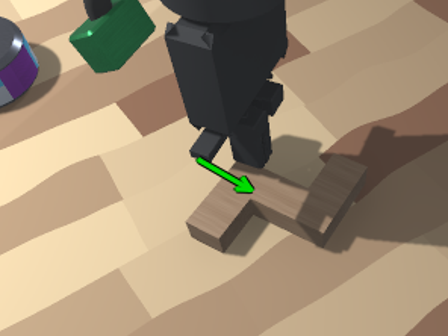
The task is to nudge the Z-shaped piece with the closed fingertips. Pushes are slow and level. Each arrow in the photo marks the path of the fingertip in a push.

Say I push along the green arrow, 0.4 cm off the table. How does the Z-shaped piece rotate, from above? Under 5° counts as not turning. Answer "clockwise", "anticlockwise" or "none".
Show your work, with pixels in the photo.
The push goes from (199, 160) to (250, 189).
In the photo, it goes mostly right.
The center of mass is at (280, 201). Projected to the push's height, it's at (280, 206).
The push's line passes through the center of mass.
Pushing right, through the center of mass, slides it with almost no turn.
Answer: none
